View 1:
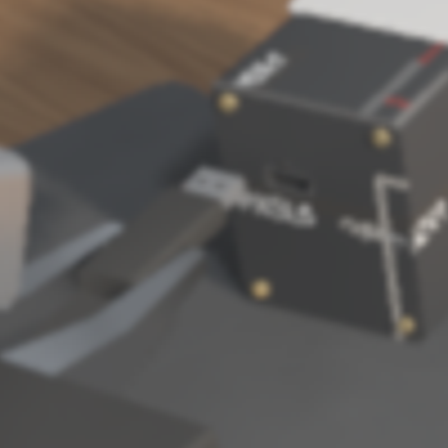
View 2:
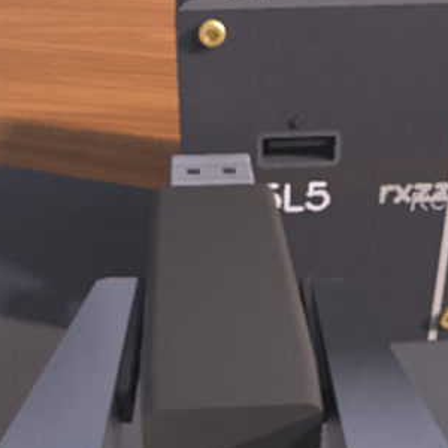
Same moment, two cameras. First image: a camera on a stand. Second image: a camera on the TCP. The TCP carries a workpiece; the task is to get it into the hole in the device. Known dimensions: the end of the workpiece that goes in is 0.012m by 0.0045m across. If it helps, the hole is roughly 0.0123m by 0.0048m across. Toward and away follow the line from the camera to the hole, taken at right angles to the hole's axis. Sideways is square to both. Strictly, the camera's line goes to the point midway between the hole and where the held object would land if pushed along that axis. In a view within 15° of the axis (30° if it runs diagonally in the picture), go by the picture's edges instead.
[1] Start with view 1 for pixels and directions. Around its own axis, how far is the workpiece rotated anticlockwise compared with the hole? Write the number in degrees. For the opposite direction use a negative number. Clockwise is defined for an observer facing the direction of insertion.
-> -1
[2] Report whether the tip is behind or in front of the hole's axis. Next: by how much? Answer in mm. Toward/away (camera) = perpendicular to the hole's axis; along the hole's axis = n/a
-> behind, 9.9 mm
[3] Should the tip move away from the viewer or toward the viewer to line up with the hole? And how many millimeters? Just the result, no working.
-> toward, 9.9 mm
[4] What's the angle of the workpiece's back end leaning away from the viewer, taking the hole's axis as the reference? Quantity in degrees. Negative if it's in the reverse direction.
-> 0
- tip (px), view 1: (224, 180)
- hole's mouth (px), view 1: (288, 182)
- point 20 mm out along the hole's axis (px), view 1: (246, 222)
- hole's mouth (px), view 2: (298, 149)
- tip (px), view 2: (210, 166)
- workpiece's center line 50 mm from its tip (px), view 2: (231, 421)
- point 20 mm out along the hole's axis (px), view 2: (320, 212)
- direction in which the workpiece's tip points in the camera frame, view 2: [-0.06, -0.42, 0.90]
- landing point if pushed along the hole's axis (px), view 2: (208, 148)
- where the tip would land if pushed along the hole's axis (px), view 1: (237, 167)
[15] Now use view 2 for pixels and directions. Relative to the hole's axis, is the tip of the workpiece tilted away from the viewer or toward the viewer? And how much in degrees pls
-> 0°
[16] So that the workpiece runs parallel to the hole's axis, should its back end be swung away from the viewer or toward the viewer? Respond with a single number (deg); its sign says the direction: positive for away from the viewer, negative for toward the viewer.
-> 0
